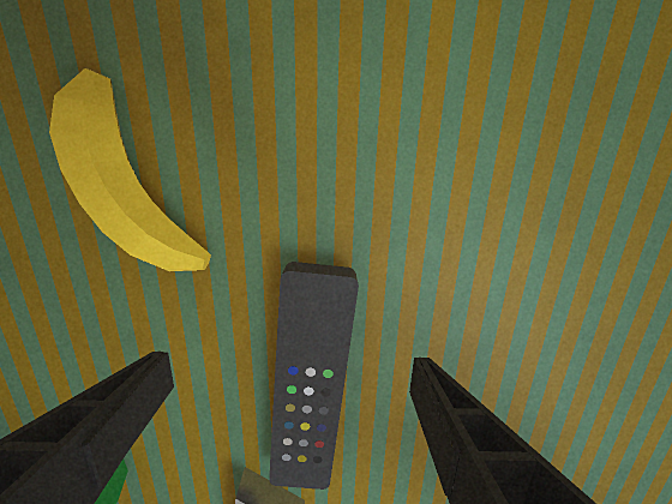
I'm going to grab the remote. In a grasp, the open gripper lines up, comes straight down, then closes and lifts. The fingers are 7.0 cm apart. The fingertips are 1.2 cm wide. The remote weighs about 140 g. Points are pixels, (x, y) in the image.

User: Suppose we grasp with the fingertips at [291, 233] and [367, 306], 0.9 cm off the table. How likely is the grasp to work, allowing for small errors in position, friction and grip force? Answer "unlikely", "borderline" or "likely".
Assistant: unlikely
